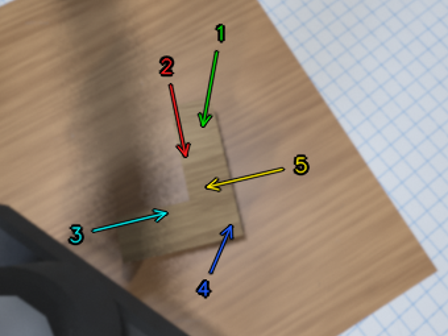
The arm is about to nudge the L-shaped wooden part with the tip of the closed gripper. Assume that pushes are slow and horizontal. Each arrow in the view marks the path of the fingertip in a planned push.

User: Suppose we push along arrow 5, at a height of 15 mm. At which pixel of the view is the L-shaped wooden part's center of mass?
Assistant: [191, 191]

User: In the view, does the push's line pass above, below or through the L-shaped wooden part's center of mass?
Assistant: Through it

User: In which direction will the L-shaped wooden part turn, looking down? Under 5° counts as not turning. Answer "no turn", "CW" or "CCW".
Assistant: no turn
